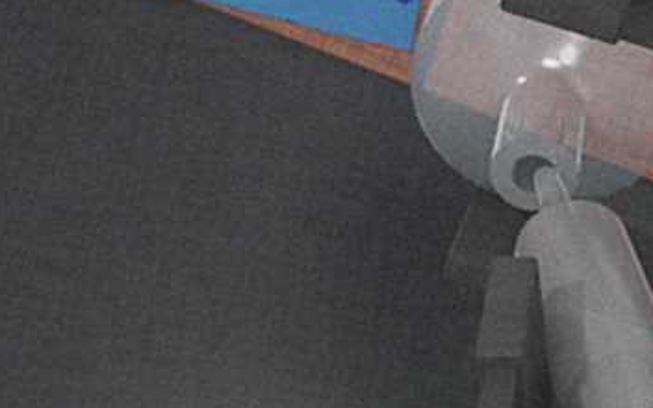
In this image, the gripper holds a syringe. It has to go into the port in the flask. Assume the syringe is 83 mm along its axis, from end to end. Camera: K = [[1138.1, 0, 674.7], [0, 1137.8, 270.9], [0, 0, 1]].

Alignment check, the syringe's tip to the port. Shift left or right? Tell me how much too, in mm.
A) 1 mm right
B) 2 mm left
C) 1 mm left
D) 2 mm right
B
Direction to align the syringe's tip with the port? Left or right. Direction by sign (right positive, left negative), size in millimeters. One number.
-2
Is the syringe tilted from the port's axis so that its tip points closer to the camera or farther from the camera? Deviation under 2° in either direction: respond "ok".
farther
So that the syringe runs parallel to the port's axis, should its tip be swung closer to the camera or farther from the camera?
closer
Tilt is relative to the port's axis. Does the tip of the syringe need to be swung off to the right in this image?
Yes.
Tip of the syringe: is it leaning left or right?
Left.
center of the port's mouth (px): (534, 174)
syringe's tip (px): (545, 176)
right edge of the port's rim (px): (557, 178)
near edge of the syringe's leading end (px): (547, 166)
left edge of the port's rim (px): (511, 170)
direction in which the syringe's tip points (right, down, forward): [-0.27, -0.58, 0.76]
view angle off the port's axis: 34°
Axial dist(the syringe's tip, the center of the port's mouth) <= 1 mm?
yes
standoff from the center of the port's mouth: 1 mm
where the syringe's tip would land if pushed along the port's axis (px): (546, 174)
